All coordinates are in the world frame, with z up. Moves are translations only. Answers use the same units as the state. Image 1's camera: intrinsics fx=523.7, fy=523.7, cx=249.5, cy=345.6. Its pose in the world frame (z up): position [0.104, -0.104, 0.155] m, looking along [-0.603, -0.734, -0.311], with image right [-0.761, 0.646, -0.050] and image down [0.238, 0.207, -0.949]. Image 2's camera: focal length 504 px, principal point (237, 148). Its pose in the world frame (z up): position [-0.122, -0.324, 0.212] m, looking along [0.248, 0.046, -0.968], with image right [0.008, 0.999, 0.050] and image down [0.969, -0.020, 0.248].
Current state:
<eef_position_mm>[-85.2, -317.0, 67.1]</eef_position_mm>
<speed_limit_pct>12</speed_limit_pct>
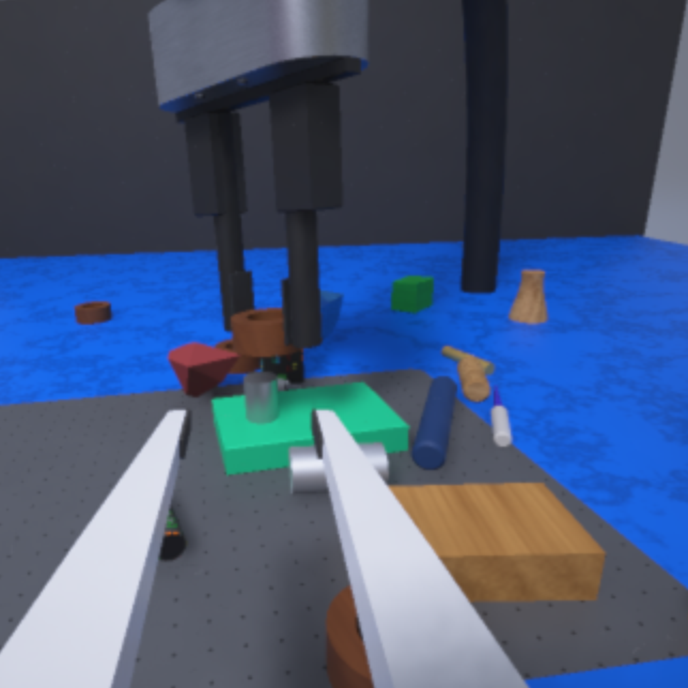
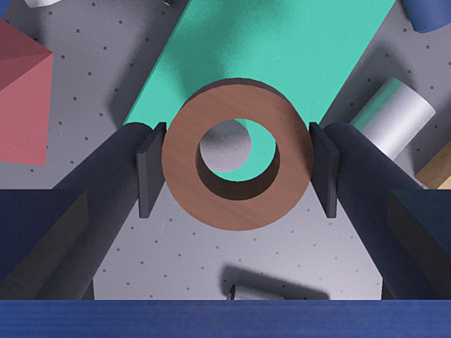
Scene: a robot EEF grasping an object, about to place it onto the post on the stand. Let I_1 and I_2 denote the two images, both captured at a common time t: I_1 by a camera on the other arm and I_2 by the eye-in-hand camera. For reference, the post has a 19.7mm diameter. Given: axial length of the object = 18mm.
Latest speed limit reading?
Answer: 12%

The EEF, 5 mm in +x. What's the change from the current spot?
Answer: [5.0, 0.0, 0.0]

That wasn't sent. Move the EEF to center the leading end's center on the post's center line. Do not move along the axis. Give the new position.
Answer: [-80.5, -321.1, 67.1]
